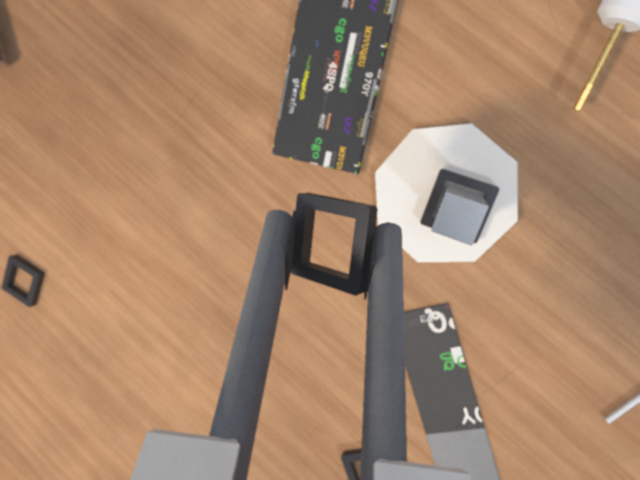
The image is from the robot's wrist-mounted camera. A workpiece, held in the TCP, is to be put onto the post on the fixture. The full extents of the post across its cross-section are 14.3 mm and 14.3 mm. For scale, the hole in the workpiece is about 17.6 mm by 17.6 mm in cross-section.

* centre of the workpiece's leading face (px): (336, 240)
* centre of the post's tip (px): (459, 219)
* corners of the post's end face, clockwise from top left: (446, 191), (488, 206), (471, 246), (430, 231)
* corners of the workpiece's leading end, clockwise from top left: (307, 191), (379, 205), (367, 293), (299, 270)
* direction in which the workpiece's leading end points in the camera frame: [0.60, -0.11, 0.79]
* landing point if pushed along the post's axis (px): (355, 227)
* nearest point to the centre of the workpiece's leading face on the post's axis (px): (459, 231)
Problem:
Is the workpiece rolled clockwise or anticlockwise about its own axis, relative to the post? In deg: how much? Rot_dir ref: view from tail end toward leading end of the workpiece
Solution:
anticlockwise, 11°
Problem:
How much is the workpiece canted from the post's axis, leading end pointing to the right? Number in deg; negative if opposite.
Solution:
+20
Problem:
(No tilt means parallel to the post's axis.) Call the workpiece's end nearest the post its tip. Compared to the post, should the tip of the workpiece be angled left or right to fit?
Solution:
Left.
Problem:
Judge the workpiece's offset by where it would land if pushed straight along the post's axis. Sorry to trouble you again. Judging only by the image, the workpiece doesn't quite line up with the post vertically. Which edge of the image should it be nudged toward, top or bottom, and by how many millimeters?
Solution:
Top, 4.5 mm
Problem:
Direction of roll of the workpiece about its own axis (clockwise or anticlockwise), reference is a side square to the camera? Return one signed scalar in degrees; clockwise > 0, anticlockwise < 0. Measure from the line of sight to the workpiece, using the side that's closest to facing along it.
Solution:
+22
